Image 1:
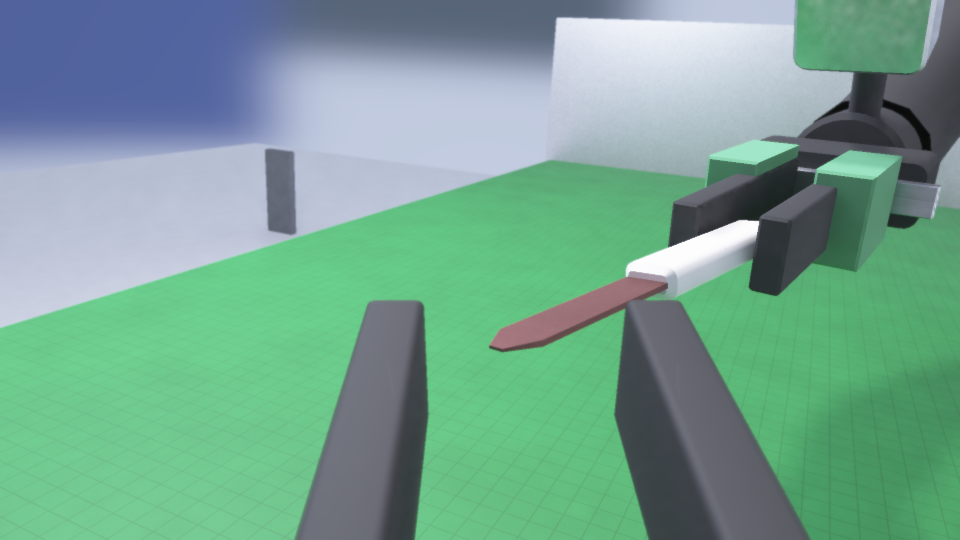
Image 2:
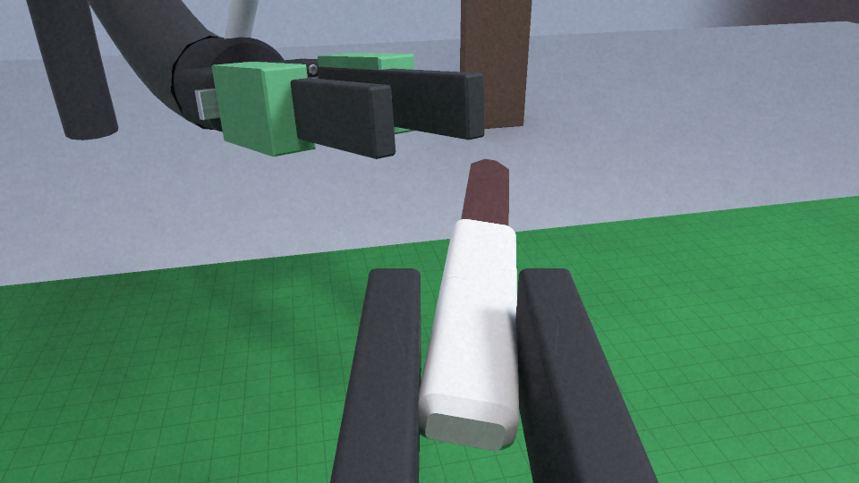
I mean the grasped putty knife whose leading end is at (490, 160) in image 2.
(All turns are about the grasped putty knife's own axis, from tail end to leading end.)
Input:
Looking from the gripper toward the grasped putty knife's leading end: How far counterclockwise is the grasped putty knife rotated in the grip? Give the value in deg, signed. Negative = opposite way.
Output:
-7.0
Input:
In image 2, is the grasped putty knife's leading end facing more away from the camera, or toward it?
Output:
Away
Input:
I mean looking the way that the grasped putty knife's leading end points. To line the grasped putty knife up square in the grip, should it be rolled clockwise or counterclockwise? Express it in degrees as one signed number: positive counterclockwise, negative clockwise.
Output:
7.0
